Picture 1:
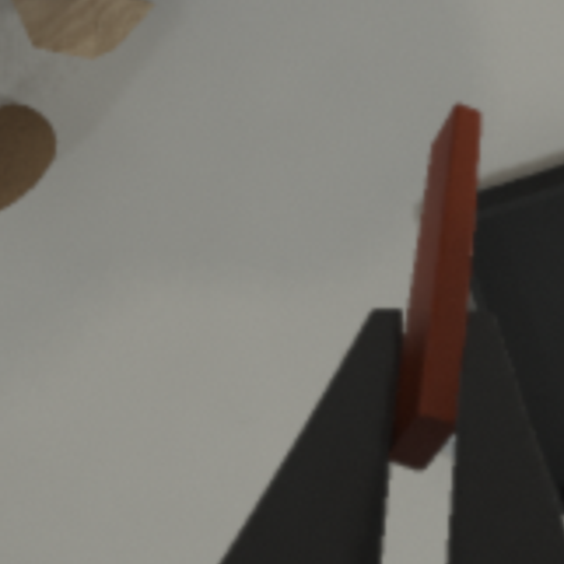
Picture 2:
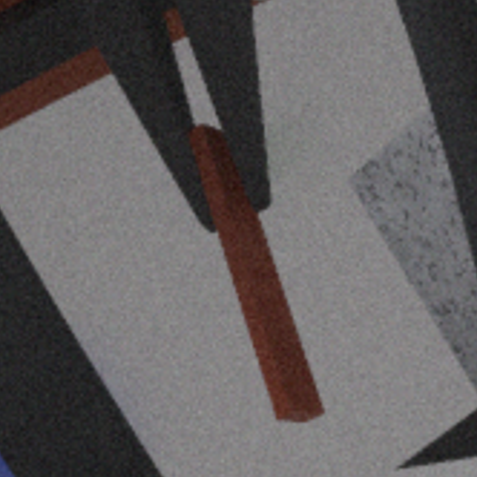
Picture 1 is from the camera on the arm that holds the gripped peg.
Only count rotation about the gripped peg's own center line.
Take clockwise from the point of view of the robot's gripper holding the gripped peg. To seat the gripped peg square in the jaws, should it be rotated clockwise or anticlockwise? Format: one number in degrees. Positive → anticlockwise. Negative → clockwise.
25
